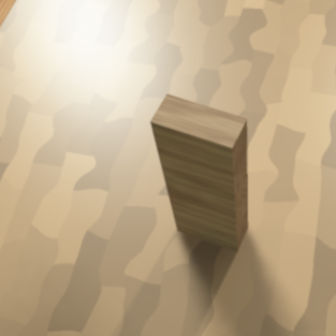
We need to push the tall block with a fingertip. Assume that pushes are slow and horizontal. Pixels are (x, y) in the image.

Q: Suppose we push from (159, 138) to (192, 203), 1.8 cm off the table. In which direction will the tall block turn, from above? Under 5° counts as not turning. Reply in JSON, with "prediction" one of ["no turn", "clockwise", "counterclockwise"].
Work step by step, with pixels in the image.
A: In the image, it goes mostly down.
The center of mass is at (206, 183). Projected to the push's height, it's at (210, 211).
The push's line passes left of the center of mass.
Pushing down, left of the center of mass, turns it counterclockwise.
Answer: {"prediction": "counterclockwise"}
